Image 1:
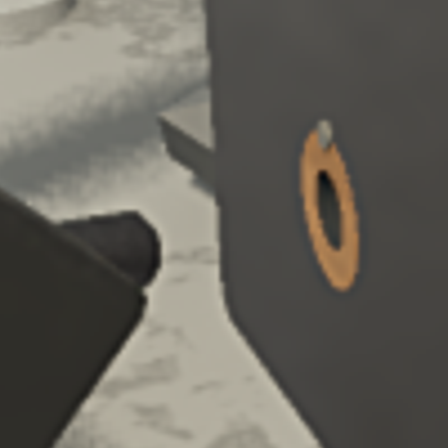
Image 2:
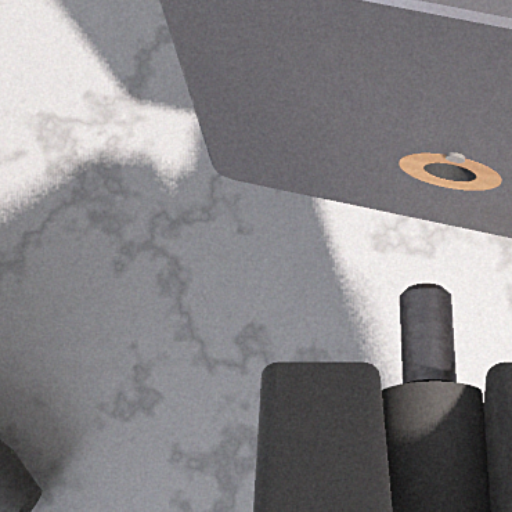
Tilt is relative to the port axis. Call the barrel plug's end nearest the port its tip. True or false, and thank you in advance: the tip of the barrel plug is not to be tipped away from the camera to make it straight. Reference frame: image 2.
True

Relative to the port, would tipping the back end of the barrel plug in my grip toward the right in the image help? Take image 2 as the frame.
No
